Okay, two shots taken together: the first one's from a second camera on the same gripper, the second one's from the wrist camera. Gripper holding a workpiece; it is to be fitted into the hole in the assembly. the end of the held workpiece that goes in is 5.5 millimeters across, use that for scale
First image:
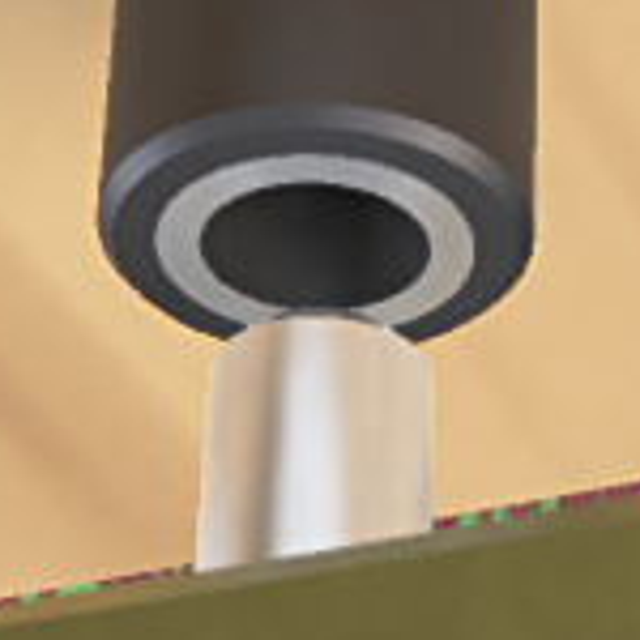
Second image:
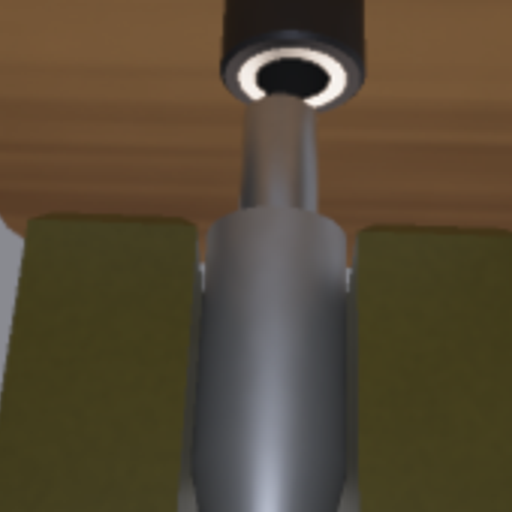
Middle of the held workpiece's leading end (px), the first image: (323, 349)
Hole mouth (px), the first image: (314, 247)
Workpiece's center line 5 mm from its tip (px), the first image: (313, 527)
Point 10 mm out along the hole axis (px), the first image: (298, 603)
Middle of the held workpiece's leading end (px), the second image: (281, 107)
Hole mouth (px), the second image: (292, 79)
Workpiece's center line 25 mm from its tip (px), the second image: (269, 441)
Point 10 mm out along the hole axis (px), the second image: (289, 196)
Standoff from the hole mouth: 2.5 mm
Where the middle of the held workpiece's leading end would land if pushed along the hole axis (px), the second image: (281, 78)
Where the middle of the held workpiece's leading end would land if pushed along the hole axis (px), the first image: (327, 263)
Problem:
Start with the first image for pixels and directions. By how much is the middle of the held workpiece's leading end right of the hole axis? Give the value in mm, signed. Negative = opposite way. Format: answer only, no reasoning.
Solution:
0.3
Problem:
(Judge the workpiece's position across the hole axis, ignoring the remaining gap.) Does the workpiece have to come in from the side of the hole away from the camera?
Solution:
Yes
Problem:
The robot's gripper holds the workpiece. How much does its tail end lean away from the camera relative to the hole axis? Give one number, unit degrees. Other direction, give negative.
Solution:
0
